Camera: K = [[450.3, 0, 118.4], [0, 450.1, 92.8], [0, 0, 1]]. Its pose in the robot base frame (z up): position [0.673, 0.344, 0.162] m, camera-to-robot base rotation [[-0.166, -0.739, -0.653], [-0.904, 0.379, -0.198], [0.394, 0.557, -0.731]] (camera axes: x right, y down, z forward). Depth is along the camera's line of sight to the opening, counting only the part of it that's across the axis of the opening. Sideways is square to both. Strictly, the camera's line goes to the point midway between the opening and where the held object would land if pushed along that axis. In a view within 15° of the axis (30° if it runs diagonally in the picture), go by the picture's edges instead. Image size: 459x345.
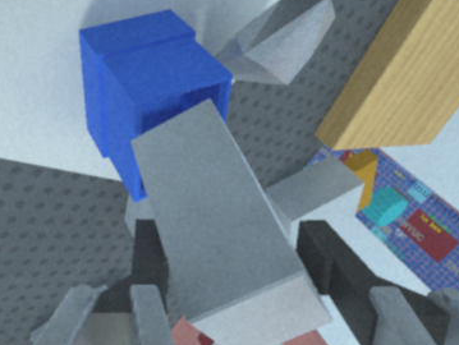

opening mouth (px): (181, 142)
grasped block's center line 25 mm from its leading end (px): (216, 206)
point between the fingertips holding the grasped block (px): (229, 236)
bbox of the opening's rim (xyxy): [142, 85, 223, 193]
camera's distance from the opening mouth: 18.0 cm
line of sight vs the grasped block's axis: 53°
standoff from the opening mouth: 8.4 mm
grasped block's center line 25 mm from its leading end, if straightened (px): (230, 199)
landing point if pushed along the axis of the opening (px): (181, 136)
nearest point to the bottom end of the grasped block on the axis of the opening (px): (192, 156)

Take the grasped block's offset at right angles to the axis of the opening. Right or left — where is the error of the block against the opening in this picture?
Right

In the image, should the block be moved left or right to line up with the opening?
Left

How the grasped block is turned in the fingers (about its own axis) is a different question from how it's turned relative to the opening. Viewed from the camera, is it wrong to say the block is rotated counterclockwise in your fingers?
No

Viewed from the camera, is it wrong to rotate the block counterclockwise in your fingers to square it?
Yes

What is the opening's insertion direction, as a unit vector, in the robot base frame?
[0.00, 0.00, -1.00]

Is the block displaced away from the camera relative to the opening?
No

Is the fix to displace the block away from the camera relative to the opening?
Yes

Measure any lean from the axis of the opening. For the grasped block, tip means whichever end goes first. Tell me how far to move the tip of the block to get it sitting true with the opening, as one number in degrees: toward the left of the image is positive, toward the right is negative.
12°

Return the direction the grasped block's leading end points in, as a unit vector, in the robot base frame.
[0.03, -0.20, -0.98]

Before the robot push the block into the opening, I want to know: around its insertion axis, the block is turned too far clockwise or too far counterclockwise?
Too far counterclockwise

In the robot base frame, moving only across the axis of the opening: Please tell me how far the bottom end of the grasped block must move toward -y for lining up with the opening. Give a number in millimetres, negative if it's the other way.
-0.3

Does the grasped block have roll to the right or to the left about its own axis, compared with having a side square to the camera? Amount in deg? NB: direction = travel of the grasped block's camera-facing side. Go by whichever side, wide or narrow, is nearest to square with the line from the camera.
8° left

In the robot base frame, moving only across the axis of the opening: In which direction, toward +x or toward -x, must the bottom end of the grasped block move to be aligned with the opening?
-x

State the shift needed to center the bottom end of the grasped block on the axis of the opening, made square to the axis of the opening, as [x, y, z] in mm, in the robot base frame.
[-3.0, 0.3, 0.0]
